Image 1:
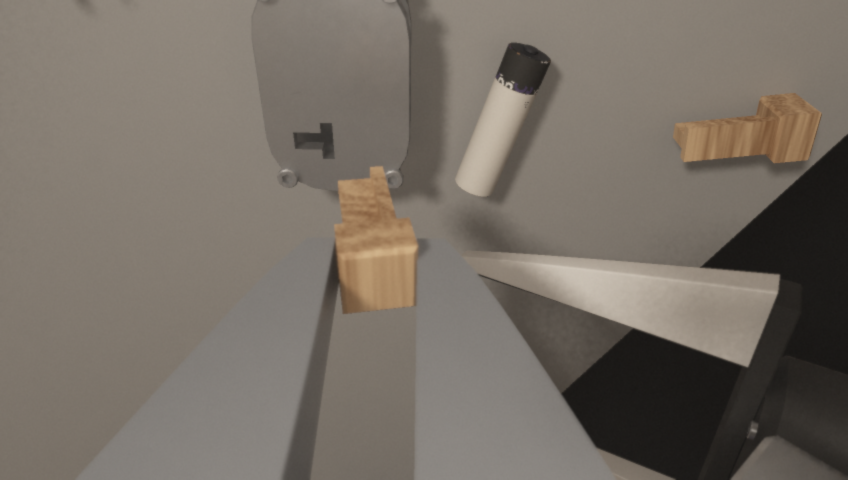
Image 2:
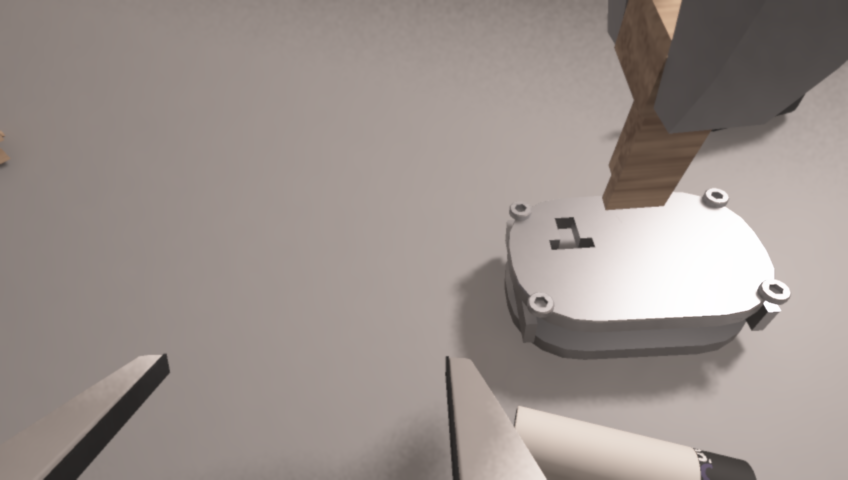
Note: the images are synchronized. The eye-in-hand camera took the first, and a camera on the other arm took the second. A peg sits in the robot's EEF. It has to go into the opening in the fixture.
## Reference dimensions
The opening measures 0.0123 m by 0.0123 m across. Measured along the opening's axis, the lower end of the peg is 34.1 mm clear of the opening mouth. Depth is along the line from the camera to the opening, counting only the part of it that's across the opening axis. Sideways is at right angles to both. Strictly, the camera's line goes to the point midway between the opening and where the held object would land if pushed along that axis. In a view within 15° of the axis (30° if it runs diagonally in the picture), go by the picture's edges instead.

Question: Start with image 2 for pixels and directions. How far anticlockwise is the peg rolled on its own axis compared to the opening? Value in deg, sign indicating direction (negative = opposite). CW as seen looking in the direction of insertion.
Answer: 0
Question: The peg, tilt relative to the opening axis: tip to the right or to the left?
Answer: Left
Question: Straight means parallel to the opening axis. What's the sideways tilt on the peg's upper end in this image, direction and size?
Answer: Right, 4°
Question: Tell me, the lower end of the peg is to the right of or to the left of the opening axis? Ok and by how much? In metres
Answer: Right, 0.010 m
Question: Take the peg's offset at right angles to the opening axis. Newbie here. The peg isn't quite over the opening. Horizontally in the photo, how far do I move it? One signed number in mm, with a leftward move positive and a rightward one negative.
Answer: +10 mm
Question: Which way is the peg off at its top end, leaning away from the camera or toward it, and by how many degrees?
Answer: Toward the camera, 10°
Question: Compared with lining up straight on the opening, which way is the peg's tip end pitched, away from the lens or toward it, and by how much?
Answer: Away from the lens, 10°
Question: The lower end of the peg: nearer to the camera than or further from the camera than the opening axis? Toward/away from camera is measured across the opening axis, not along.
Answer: Nearer
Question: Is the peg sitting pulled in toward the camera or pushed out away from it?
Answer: Pulled in toward the camera, 15 mm.
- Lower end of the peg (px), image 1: x=360, y=187
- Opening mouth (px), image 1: x=313, y=141
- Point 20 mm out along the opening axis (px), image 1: x=303, y=171
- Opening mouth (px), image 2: x=568, y=232
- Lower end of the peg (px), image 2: x=627, y=185
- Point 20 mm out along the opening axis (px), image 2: x=580, y=181
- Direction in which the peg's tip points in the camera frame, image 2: [0.08, 0.51, 0.85]
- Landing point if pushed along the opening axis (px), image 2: x=595, y=280
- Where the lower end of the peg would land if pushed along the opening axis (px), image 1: x=369, y=132
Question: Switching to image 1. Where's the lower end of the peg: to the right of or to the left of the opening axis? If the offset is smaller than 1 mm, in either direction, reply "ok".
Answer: Right
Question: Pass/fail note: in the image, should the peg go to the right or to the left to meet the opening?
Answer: To the left
